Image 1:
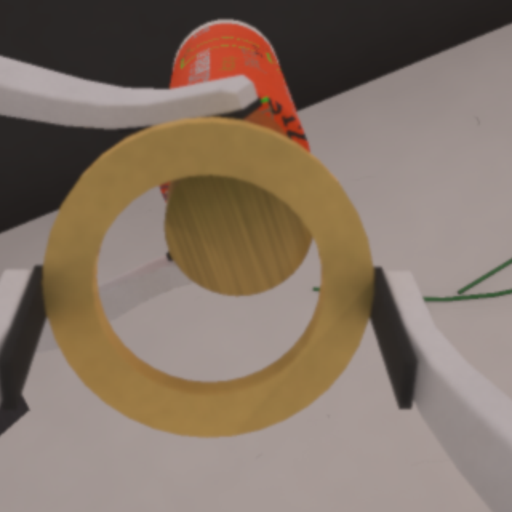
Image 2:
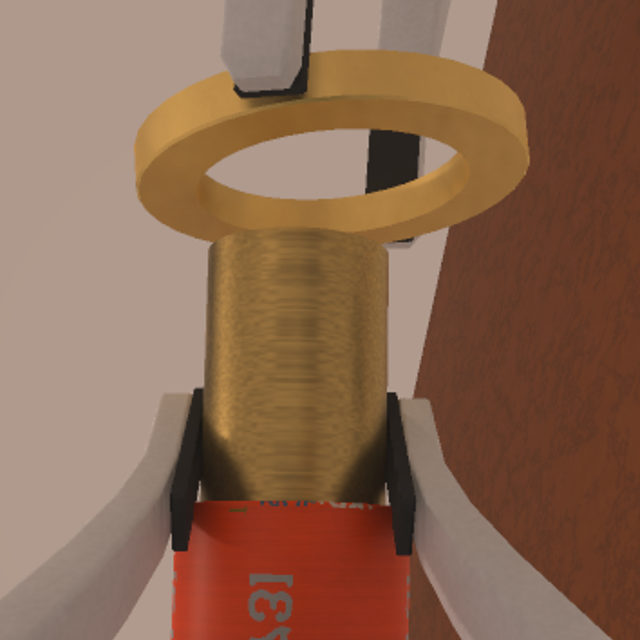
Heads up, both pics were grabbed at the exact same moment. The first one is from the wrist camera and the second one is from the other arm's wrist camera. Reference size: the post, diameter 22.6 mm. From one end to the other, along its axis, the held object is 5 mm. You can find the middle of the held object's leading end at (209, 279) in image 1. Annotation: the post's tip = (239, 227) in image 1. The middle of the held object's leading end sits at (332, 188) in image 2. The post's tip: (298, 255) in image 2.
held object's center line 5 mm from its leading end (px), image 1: (209, 290)
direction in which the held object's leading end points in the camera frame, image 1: [-0.03, -0.36, 0.93]
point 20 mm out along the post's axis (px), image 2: (302, 103)
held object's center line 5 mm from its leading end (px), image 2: (329, 149)
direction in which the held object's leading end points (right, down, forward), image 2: [0.07, 0.99, -0.14]
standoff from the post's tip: 6.6 mm
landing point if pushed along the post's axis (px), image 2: (331, 241)
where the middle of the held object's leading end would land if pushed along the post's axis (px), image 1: (209, 262)
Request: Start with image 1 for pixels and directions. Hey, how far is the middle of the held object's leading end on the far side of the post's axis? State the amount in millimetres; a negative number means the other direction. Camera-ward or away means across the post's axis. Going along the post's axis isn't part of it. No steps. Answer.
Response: 5.5
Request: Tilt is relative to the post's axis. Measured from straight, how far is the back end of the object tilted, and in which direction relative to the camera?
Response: 5.2°, toward the camera
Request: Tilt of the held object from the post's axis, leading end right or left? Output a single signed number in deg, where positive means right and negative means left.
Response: 0.1
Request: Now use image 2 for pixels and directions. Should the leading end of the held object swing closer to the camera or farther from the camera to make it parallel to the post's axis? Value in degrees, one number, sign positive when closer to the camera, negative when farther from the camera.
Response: -1.3
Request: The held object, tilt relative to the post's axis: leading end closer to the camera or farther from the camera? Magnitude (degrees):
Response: closer, 1.3 deg
